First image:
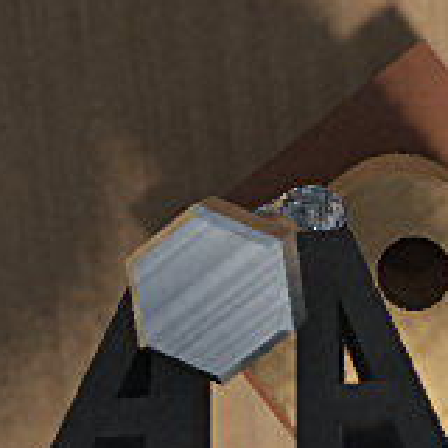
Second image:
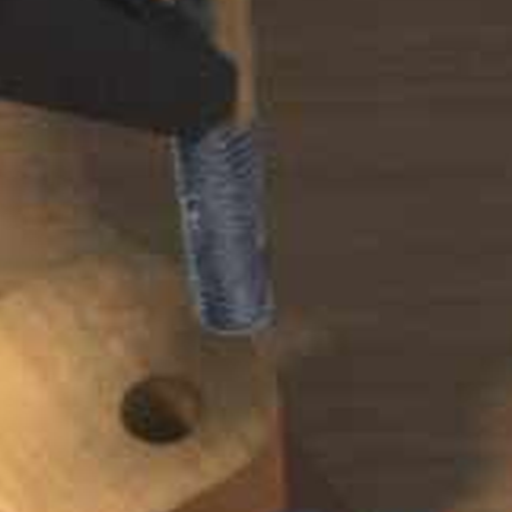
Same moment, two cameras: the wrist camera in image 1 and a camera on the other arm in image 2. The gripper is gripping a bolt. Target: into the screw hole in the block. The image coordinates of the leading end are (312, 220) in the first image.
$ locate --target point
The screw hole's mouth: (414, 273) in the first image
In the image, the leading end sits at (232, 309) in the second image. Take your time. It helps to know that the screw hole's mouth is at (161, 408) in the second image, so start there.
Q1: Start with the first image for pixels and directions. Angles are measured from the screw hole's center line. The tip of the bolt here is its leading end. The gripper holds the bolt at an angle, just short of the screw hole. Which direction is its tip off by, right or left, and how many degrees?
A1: Right, 7 degrees

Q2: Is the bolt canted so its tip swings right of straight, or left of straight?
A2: Right

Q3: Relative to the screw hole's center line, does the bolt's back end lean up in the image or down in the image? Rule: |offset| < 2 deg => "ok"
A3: ok

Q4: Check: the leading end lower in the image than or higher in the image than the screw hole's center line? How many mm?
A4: Higher, 6 mm

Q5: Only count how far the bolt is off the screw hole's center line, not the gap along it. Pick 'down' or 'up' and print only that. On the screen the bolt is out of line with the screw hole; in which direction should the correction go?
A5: down
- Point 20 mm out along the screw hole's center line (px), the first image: (417, 303)
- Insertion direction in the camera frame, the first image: [0.09, -0.16, 0.98]
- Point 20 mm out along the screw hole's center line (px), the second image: (138, 275)
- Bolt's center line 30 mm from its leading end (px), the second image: (207, 50)
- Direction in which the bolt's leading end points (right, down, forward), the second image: [0.01, 0.57, 0.82]
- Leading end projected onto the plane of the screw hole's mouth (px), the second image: (233, 320)
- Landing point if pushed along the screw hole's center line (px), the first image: (313, 218)
